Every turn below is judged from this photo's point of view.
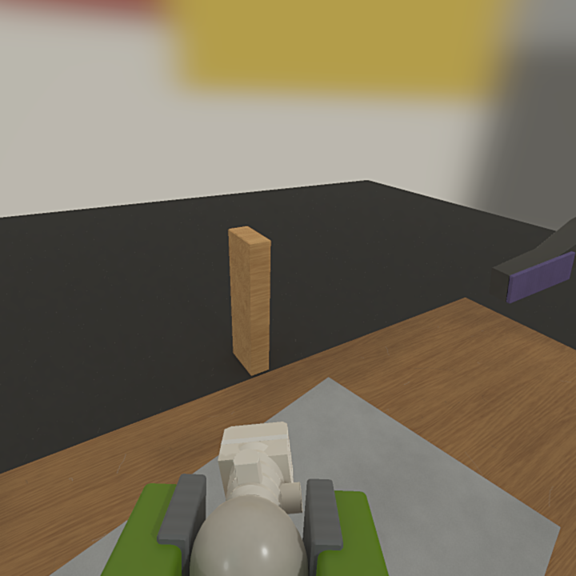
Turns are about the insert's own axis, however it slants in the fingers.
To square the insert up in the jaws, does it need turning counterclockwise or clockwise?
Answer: clockwise

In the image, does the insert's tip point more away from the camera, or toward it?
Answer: away
